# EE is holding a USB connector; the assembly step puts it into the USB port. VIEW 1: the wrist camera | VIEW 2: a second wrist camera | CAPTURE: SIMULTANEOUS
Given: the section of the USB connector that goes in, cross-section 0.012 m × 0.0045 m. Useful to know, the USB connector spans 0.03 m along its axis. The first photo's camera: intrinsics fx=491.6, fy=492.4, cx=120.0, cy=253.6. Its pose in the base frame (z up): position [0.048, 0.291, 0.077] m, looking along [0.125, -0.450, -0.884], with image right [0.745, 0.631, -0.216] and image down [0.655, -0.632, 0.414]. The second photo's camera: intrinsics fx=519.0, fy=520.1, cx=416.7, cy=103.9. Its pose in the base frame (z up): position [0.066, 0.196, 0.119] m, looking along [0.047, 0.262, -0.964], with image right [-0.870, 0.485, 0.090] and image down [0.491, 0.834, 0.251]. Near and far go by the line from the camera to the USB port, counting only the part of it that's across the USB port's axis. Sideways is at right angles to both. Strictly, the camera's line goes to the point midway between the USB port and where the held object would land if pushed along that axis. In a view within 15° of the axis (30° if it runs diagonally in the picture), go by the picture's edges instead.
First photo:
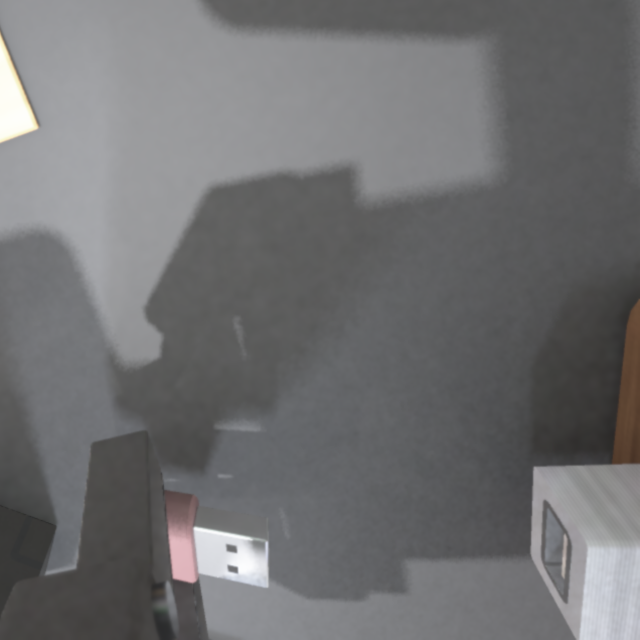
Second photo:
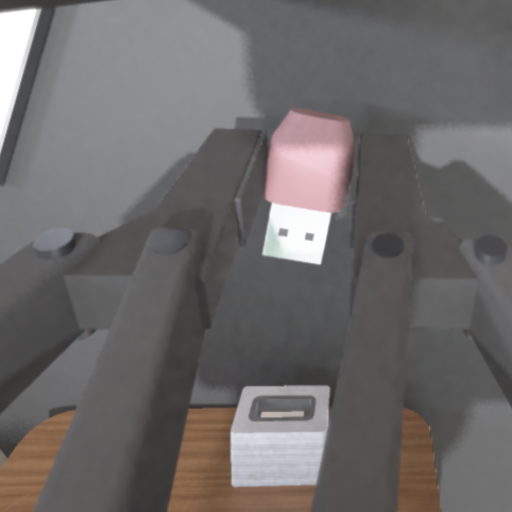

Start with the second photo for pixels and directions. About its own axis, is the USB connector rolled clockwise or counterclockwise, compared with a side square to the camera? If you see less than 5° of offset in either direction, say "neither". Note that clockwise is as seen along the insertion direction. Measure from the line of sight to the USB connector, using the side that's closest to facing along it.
neither
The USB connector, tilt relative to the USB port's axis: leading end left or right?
Left
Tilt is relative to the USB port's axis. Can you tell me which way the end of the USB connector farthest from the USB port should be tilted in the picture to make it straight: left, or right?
Left
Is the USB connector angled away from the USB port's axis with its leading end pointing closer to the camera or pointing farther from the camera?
Closer
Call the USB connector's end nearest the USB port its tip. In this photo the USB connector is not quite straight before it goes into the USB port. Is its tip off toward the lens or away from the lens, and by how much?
Toward the lens, 4°
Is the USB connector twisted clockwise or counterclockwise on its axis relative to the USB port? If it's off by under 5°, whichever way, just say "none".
none
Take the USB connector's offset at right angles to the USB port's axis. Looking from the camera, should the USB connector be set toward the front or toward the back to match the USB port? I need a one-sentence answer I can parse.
It should be set toward the back.
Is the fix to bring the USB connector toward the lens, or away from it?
Away from the lens, 2.8 mm.
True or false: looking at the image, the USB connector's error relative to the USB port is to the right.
True
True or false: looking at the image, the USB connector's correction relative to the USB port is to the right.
False
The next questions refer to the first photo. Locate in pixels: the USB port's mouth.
(555, 551)
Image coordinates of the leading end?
(268, 553)
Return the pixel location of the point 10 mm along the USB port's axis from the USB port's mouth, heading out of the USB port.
(477, 550)
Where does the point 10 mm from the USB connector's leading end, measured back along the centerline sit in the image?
(208, 541)
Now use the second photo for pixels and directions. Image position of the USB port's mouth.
(283, 408)
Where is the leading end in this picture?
(292, 255)
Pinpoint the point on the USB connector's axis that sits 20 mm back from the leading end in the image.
(310, 164)
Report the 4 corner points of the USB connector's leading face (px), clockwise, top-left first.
(266, 246), (322, 255), (320, 265), (261, 255)
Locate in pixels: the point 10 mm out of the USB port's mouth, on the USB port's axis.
(283, 371)
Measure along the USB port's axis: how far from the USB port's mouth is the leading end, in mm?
41.2 mm
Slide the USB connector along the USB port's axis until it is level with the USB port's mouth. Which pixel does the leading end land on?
(289, 417)
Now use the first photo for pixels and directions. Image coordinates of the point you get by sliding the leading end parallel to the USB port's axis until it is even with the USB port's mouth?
(566, 559)
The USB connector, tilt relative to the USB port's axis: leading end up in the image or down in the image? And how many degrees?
9° down
